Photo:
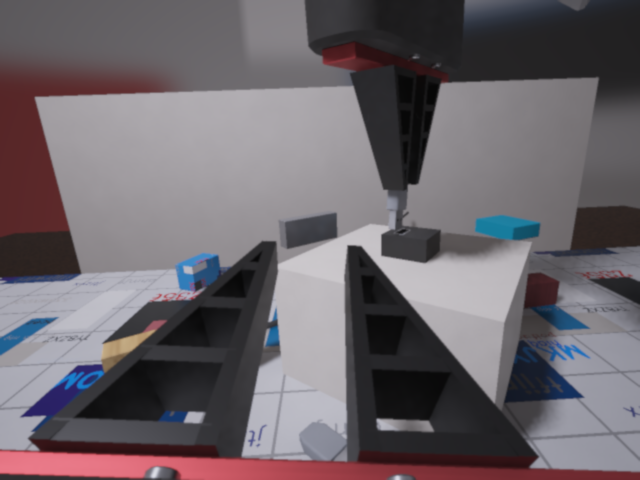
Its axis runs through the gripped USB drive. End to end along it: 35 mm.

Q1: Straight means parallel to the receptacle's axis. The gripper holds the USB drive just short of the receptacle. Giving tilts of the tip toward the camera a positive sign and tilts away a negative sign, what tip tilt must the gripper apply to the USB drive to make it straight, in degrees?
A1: -7°
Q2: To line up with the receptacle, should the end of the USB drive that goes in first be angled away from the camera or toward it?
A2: away
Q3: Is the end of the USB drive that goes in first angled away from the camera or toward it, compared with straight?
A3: toward
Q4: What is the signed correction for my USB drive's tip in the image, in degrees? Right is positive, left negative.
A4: 3°
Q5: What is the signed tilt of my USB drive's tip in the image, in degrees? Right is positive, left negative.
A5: -3°
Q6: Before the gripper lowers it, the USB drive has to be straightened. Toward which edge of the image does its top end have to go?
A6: Left
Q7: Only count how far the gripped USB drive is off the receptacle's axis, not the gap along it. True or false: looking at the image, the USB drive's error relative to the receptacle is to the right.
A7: False
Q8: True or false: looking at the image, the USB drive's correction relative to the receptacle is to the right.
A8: True
